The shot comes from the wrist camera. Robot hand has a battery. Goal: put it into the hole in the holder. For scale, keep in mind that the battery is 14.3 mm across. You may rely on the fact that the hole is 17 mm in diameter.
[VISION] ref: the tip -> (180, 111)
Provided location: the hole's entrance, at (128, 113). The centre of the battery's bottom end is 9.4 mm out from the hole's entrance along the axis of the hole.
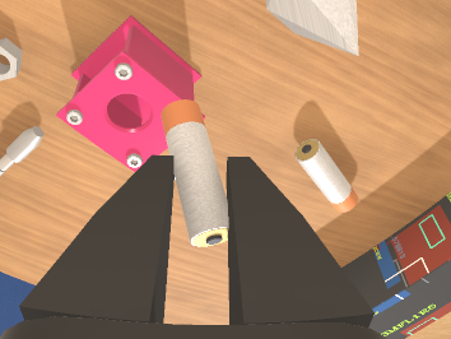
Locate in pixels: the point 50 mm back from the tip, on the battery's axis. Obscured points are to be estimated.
(213, 237)

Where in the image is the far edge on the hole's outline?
(127, 130)

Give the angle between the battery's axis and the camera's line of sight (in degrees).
54°

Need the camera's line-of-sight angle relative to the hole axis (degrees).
36°

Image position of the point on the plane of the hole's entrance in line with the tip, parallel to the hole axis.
(180, 97)

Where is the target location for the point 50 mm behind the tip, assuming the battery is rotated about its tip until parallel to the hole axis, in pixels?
(181, 214)

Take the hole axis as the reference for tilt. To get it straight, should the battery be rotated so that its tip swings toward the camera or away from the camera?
Away from the camera

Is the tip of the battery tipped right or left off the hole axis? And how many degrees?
left, 13°

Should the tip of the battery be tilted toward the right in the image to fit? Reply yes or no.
yes

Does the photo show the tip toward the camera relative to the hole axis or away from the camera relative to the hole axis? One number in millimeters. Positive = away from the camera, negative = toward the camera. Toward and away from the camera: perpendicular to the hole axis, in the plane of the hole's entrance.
-9

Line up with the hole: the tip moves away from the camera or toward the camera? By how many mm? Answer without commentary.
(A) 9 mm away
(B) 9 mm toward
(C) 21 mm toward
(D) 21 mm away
A
